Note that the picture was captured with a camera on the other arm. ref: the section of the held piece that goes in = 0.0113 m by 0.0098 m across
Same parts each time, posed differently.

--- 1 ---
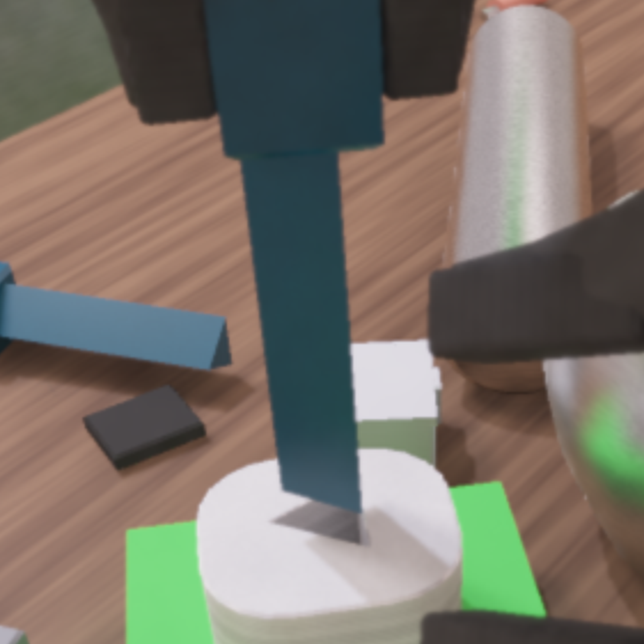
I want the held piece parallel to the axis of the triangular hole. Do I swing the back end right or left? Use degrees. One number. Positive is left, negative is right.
0
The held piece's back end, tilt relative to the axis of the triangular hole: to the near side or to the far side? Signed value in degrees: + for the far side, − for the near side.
0
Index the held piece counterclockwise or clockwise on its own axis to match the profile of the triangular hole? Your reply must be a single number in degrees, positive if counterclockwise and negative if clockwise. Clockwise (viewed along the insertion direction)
3
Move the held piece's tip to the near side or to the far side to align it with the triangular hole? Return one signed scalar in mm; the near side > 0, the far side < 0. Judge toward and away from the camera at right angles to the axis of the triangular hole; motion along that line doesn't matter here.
-1.6
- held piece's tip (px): [333, 486]
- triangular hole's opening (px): [331, 513]
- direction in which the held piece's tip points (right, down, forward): [0.03, 0.74, 0.67]
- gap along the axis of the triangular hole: 6.0 mm

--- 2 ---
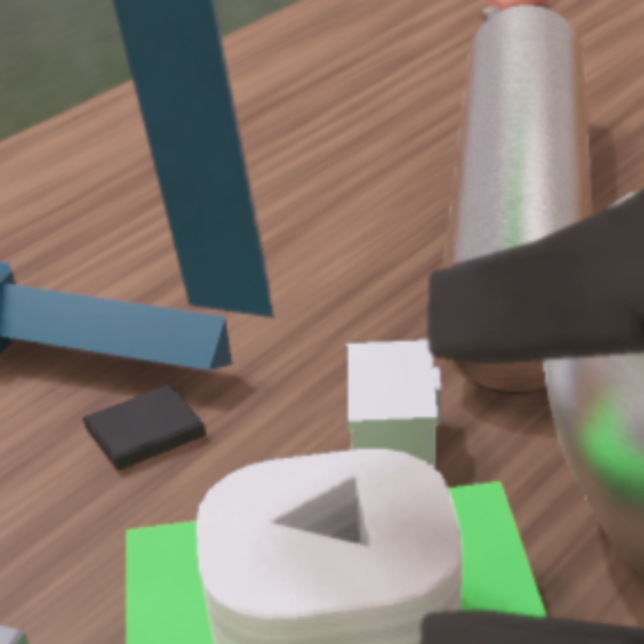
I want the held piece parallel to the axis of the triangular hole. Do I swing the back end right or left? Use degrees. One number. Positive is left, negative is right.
-4
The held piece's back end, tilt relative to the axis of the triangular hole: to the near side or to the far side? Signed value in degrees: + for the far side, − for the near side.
0
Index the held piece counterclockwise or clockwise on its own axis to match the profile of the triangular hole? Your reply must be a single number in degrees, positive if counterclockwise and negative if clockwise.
0
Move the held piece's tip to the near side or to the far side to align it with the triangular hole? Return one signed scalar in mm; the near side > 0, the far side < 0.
9.7
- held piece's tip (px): [243, 296]
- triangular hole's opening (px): [331, 513]
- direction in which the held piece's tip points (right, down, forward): [0.09, 0.73, 0.68]
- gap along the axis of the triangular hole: 27.7 mm

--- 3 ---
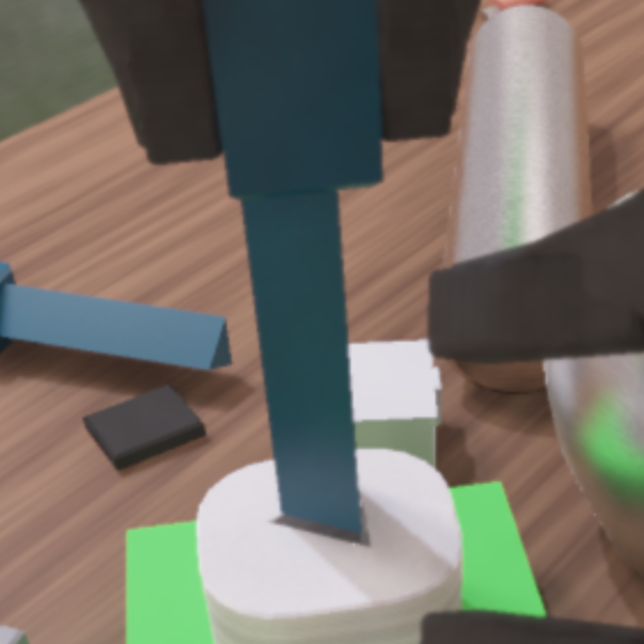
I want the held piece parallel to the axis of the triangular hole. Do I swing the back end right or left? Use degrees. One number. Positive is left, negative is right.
0
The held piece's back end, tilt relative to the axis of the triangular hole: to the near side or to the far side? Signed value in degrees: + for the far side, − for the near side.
0
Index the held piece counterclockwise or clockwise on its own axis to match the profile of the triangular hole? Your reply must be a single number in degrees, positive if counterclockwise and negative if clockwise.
0
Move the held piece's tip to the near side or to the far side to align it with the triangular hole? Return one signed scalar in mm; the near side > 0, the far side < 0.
0.0
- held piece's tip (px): [331, 507]
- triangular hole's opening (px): [331, 513]
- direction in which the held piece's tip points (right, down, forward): [0.03, 0.74, 0.67]
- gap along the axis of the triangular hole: 1.1 mm

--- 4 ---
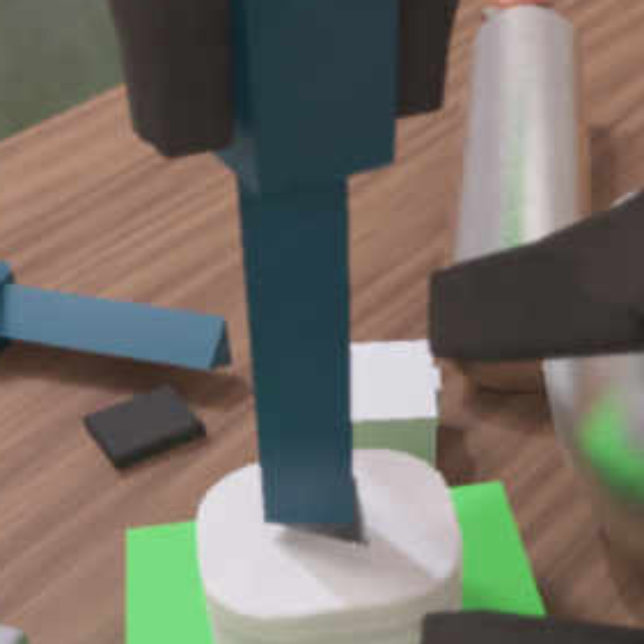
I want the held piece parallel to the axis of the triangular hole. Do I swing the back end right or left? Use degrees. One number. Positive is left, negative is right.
2
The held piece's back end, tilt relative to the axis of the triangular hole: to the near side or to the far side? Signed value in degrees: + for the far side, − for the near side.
0
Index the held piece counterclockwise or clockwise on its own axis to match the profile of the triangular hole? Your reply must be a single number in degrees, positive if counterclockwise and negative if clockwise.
-22
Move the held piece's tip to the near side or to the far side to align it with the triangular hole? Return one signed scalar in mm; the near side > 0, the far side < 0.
-0.4
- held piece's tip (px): [310, 506]
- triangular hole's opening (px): [331, 513]
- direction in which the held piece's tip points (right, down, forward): [-0.02, 0.75, 0.66]
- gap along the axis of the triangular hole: 1.9 mm

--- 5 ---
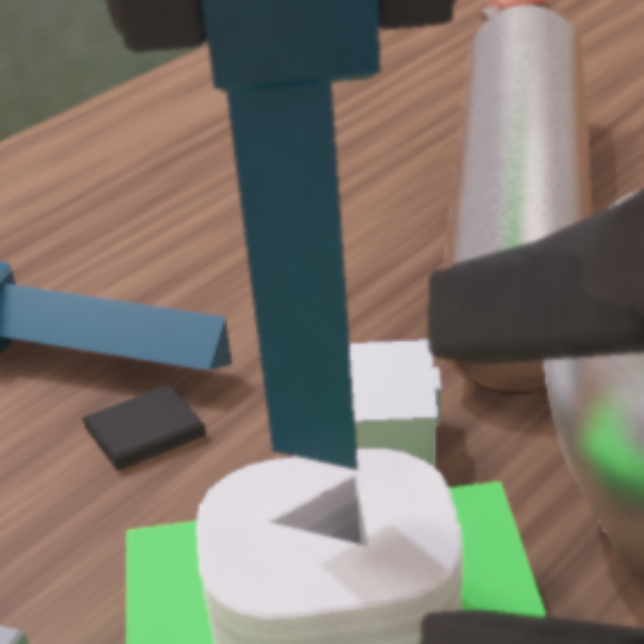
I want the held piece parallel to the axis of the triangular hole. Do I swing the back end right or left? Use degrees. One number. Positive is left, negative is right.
0
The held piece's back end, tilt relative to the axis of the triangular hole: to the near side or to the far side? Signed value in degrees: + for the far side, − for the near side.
0
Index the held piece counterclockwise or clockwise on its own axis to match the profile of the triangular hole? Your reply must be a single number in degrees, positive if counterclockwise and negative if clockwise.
0
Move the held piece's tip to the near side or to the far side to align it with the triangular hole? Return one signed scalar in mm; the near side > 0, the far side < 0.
-1.8
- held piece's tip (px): [325, 445]
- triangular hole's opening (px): [331, 513]
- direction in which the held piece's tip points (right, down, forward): [0.03, 0.74, 0.67]
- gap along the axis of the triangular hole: 12.9 mm

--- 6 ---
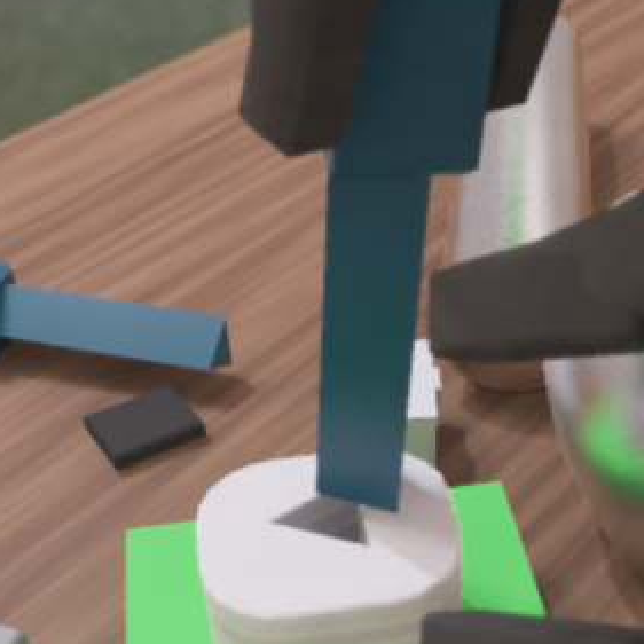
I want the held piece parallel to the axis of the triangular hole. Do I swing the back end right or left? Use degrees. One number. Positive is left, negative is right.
6
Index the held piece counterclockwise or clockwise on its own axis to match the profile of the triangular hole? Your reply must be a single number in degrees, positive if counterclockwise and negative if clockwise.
-4
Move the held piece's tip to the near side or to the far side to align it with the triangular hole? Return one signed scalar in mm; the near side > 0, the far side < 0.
3.8
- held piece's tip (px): [363, 488]
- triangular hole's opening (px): [331, 513]
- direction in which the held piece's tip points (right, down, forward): [-0.08, 0.74, 0.66]
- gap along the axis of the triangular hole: 0.6 mm

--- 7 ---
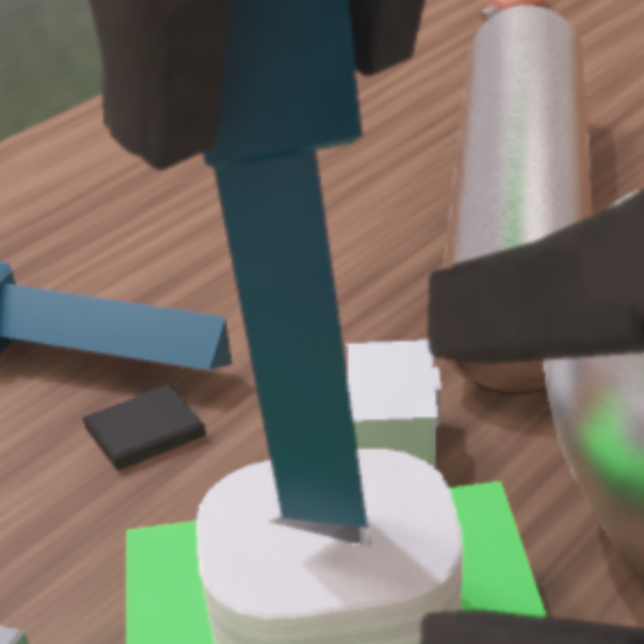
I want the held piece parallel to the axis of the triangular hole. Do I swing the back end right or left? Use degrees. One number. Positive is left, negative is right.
-3
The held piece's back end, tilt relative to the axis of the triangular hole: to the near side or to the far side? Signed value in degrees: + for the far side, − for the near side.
4
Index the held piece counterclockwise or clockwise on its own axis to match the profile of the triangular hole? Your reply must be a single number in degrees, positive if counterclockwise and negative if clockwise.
-5
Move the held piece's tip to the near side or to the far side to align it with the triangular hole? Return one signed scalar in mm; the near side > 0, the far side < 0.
-4.8
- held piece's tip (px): [332, 506]
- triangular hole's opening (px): [331, 513]
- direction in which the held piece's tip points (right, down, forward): [0.09, 0.78, 0.62]
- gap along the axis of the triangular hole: 5.5 mm

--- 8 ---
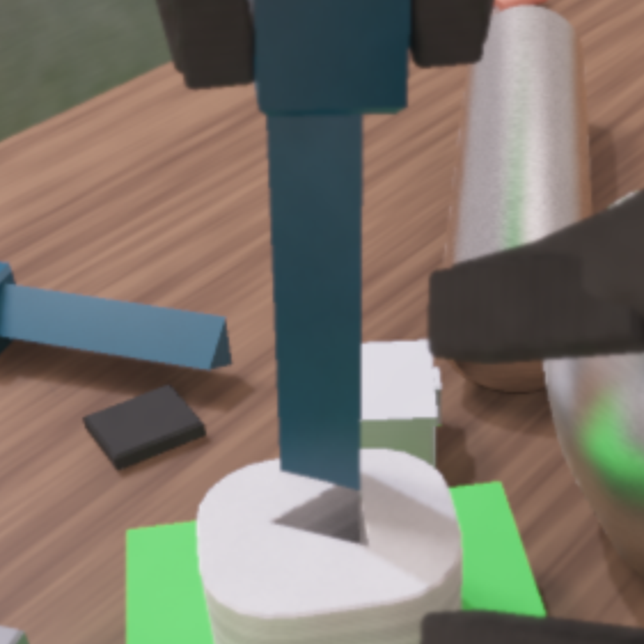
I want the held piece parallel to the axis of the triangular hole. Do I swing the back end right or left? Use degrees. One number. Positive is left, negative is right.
4
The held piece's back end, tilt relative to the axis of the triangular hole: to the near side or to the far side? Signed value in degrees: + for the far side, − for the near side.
7
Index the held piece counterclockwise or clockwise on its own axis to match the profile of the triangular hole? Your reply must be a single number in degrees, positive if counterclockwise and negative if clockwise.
1
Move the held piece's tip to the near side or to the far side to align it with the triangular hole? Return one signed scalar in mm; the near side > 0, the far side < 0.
3.9
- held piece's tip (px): [330, 468]
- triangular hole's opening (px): [331, 513]
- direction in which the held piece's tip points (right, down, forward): [-0.03, 0.82, 0.58]
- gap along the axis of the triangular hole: 4.4 mm
